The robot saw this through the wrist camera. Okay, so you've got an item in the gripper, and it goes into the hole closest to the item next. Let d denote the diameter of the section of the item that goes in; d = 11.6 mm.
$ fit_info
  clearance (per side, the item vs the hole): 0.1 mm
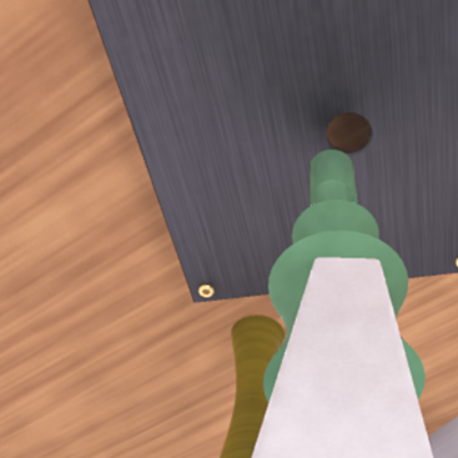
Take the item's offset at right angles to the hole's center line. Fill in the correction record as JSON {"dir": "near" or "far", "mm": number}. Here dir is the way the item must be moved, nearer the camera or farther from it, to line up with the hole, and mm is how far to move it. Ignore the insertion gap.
{"dir": "near", "mm": 3.2}

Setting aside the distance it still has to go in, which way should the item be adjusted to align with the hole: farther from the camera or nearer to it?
Nearer

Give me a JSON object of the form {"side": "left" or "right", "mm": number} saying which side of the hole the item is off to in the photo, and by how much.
{"side": "left", "mm": 5.4}

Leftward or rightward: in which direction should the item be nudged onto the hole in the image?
Rightward
